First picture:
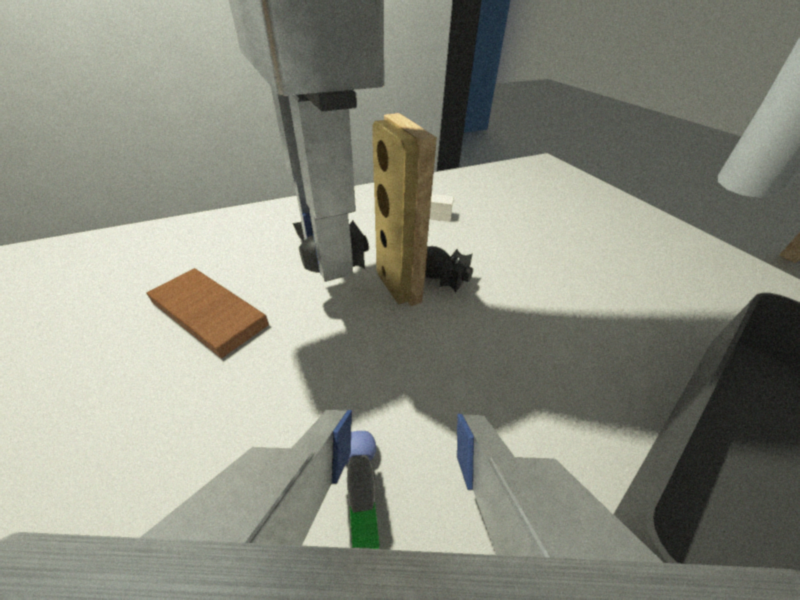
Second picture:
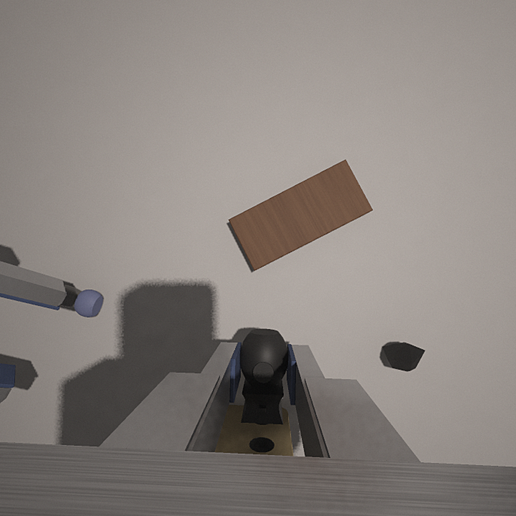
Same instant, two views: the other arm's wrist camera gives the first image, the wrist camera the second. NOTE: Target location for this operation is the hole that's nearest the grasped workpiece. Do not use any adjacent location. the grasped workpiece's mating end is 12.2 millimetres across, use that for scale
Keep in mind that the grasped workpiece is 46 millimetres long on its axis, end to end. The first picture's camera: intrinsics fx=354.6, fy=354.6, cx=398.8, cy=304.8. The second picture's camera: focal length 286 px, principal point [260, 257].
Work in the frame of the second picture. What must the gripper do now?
It's lined up and straight, so push it straight in.

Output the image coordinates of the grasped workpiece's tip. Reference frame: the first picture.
[366, 242]

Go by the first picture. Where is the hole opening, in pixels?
[383, 238]

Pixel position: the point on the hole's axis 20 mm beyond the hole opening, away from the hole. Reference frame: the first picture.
[357, 245]

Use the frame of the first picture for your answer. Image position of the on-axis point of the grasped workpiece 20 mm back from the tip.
[339, 249]

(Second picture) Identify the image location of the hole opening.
[261, 444]

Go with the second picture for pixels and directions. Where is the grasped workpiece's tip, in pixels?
[262, 419]

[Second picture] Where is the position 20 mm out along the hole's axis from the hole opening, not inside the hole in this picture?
[262, 406]

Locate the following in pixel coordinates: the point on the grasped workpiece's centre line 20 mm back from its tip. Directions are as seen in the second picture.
[263, 381]

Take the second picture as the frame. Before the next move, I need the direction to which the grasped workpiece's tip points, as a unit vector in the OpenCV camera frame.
[-0.03, 1.00, -0.04]

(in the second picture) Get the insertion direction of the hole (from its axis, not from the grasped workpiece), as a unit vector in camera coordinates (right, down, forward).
[-0.03, 1.00, -0.04]

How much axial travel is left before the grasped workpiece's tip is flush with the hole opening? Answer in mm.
13.3 mm

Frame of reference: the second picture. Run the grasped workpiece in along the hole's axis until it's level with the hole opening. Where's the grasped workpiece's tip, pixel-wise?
[261, 444]

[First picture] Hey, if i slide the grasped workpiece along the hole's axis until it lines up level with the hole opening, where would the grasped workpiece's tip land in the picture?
[383, 238]
